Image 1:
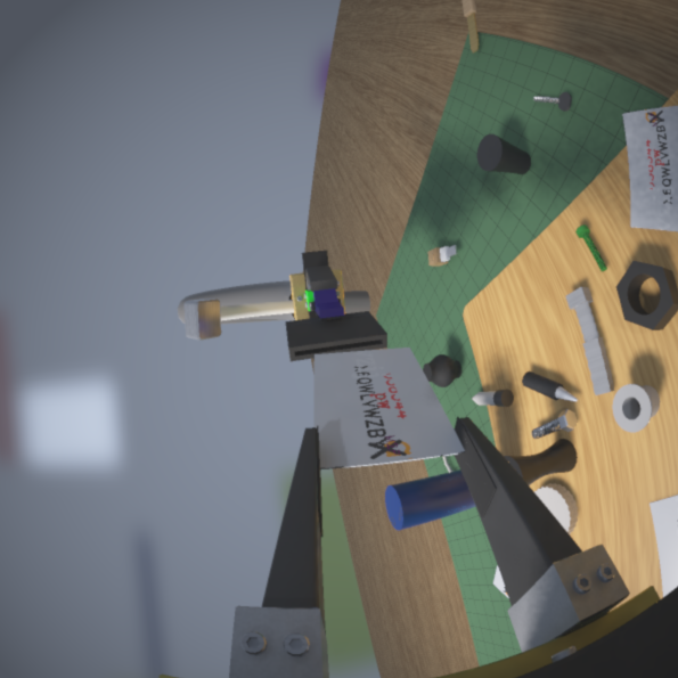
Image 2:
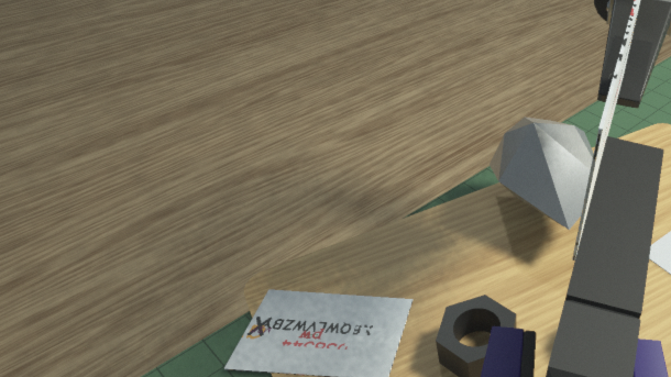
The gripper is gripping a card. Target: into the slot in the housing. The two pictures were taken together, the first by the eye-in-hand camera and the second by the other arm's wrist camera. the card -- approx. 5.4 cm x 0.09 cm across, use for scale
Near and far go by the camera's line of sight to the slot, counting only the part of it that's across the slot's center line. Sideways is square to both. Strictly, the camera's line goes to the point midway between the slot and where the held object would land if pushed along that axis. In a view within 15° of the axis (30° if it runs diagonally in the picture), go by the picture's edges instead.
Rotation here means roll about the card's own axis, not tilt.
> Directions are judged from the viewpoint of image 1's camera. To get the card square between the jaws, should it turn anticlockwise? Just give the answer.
No
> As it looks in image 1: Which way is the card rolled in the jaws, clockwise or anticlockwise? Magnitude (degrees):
Anticlockwise, 3°
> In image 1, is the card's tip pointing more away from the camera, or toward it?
Away
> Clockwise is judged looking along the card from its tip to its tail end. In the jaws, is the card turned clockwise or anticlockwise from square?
Clockwise
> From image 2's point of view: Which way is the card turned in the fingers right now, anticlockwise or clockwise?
Clockwise
